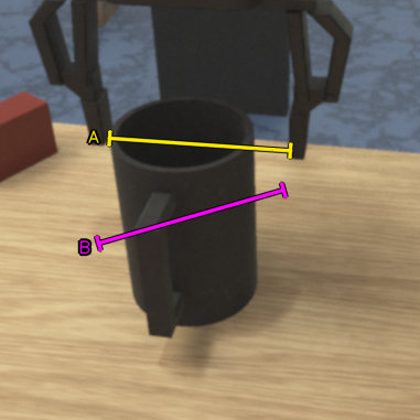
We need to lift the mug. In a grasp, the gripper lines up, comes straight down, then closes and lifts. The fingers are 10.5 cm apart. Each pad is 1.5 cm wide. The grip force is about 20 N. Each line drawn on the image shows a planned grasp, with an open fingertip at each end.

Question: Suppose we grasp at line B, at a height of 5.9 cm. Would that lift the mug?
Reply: Yes
